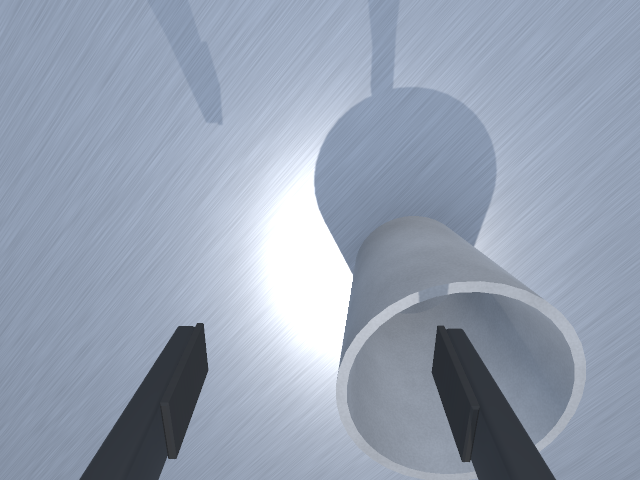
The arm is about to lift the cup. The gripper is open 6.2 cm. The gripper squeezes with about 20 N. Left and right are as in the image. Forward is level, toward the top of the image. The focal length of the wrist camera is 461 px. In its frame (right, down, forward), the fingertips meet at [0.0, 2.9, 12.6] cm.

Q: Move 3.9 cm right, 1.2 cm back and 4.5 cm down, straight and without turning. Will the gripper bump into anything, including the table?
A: Yes.

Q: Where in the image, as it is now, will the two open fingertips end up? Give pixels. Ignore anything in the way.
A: [343, 302] and [510, 304]

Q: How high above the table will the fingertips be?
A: 5.8 cm

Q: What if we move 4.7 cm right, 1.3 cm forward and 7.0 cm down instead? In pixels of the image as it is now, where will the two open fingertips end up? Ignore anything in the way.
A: [360, 217] and [514, 219]

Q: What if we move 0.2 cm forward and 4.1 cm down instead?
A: [233, 272] and [408, 273]

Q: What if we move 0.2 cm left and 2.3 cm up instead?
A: [174, 405] and [447, 408]
